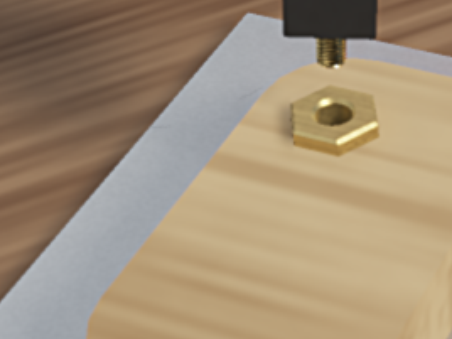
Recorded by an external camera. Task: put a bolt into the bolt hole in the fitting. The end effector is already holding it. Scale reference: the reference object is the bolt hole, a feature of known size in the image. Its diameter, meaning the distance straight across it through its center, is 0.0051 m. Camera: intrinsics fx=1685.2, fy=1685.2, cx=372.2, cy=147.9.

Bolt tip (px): (331, 60)
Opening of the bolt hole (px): (333, 112)
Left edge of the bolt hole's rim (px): (314, 113)
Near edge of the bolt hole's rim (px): (334, 123)
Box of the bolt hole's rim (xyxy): [314, 100, 352, 123]
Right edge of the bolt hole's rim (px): (352, 110)
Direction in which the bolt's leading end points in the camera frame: [-0.02, 0.76, 0.65]
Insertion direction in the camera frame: [0.05, 0.77, 0.63]
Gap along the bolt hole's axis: 9.0 mm

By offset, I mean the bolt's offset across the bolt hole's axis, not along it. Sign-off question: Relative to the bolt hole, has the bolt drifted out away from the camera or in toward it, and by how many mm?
In toward the camera, 0.6 mm
